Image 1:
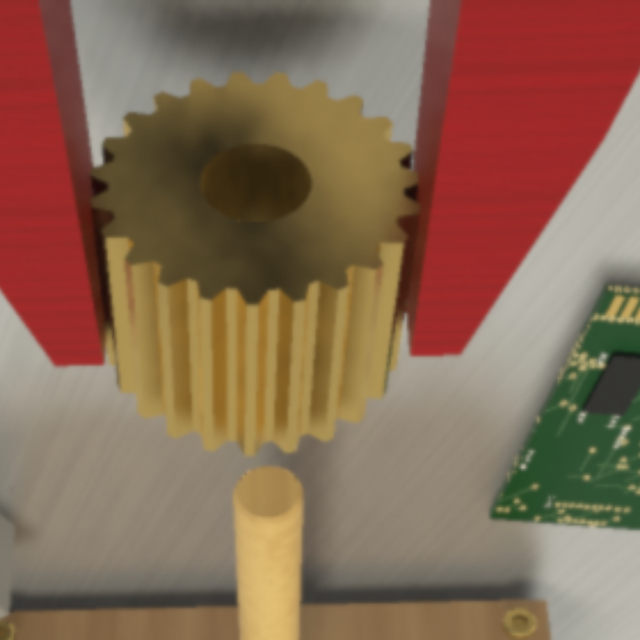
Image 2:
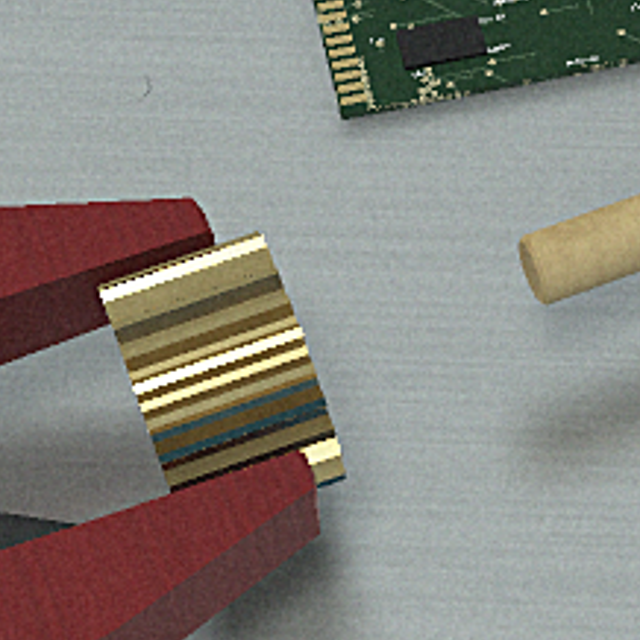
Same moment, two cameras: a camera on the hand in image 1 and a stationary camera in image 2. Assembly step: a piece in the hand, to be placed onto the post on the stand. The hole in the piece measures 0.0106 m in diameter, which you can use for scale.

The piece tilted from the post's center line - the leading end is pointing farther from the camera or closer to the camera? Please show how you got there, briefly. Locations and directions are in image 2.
If it were straight, the piece would be seen about 83° from end-on
It's seen about 86° from end-on
Its rear end leans 86 - 83 = 3° farther from the camera, so its leading end points closer to the camera
Answer: Closer

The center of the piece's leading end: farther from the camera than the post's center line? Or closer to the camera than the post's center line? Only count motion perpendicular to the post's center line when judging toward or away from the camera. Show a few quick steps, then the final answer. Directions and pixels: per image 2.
Image 2: leading end at (301, 355), post at (530, 271)
Image 1: leading end at (253, 341), post at (268, 491)
Let g be the gap along the axis, d the offset away from image 2's camera, and s the offset downward in image 2
s ≈ 0.1 mm
In image 2 it looks 29.2 mm out along the axis: 0.98 g + 0.2 d = 29.2
In image 1 it looks 15.9 mm out along the axis: 0.6 g + 0.72 d + 0.35 s = 15.9
Solving: g = 30.5 mm, d = -3.4 mm
Answer: Closer

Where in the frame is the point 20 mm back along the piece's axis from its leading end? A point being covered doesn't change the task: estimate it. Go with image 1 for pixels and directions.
(255, 183)

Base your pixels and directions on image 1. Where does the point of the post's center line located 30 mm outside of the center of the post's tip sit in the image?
(266, 323)

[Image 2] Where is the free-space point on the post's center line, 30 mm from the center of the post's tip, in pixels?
(301, 354)

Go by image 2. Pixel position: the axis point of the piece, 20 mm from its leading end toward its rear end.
(142, 410)

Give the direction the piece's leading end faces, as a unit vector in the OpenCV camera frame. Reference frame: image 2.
[0.94, -0.33, 0.09]

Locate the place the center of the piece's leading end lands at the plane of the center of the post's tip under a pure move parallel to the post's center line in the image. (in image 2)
(535, 271)

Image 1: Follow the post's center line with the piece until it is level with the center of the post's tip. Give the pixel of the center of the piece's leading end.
(256, 509)

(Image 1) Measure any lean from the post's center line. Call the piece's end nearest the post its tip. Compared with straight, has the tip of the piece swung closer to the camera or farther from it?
closer

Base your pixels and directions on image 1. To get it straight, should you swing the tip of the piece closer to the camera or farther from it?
farther

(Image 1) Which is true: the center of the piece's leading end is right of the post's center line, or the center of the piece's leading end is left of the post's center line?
Left

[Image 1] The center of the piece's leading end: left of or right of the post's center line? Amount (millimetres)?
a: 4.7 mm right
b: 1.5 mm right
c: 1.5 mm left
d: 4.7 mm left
c
